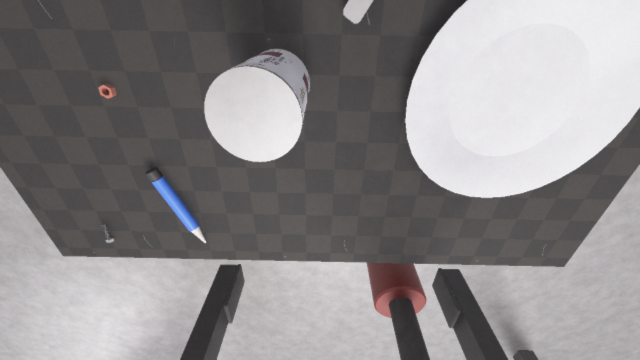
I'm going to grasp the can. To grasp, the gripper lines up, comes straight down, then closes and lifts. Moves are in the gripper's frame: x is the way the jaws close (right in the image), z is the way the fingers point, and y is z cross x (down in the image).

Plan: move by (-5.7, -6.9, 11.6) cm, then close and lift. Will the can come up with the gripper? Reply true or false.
true

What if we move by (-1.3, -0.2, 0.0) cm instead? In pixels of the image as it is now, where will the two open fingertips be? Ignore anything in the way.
(217, 270) and (410, 274)
